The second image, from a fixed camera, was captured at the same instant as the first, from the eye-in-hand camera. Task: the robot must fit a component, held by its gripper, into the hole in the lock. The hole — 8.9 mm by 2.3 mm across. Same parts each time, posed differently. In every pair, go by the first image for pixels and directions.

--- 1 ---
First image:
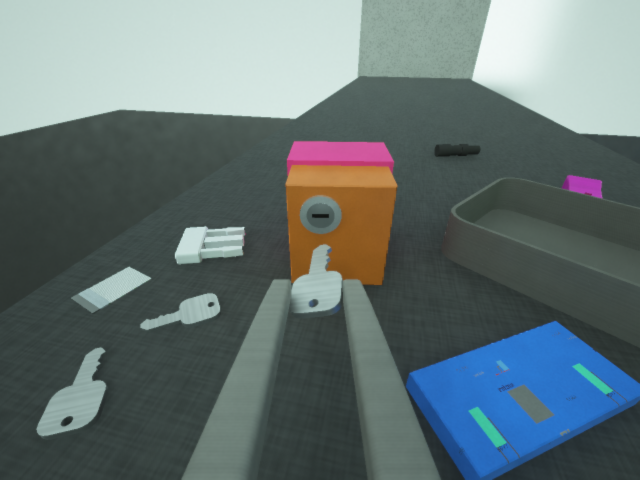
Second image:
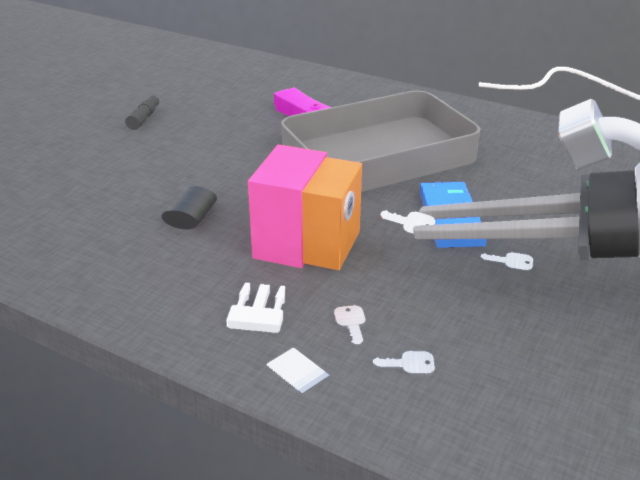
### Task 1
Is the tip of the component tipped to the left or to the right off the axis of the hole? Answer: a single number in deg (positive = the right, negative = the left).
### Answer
4
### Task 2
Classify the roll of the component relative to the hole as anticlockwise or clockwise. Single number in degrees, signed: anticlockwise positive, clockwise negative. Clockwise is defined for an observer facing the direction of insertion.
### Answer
16

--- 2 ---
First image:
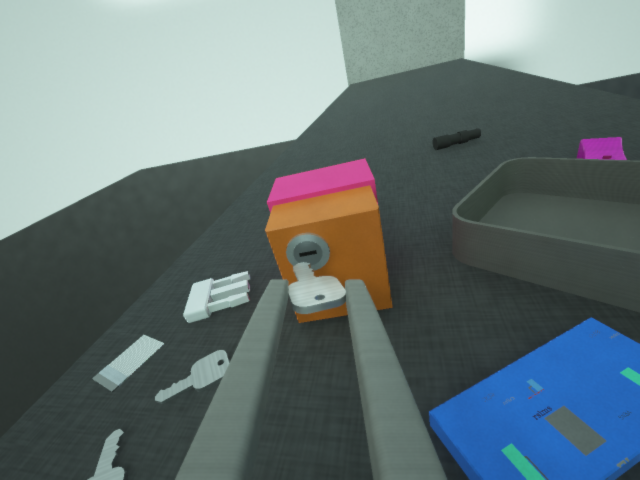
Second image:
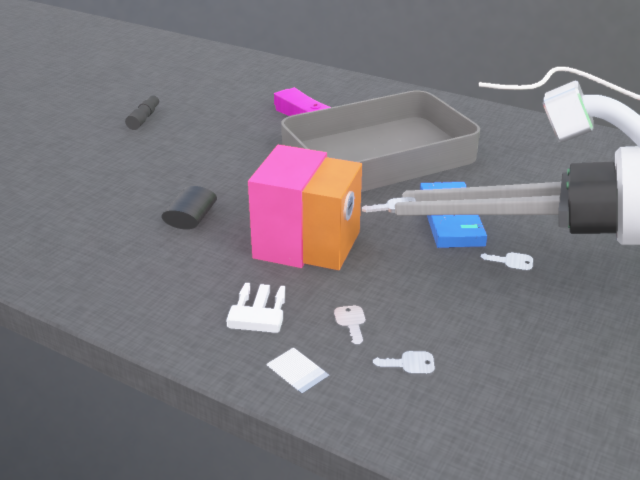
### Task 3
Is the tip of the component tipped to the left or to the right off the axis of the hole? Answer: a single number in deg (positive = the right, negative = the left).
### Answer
-14
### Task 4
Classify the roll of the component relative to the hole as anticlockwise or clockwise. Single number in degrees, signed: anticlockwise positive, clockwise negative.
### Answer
-8

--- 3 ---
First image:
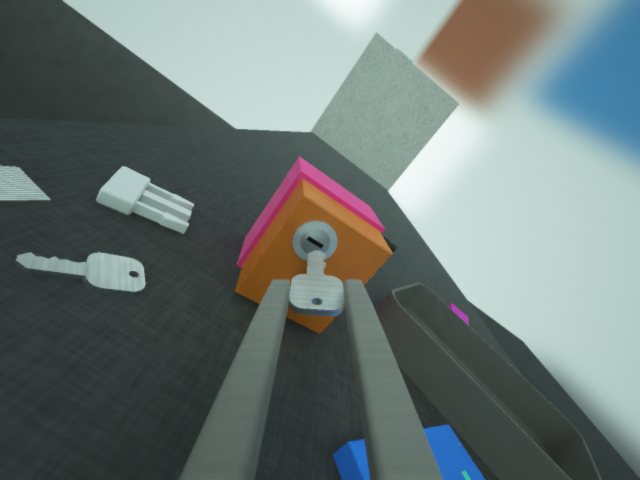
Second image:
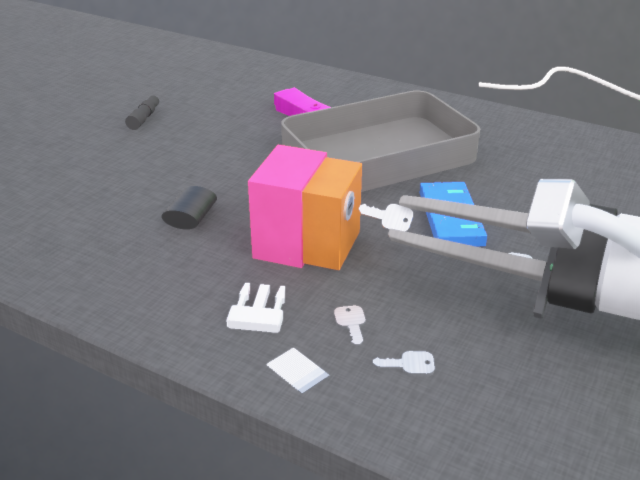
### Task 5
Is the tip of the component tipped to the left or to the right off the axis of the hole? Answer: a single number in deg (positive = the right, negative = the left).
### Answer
5
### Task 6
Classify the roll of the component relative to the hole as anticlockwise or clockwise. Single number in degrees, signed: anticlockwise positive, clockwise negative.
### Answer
31
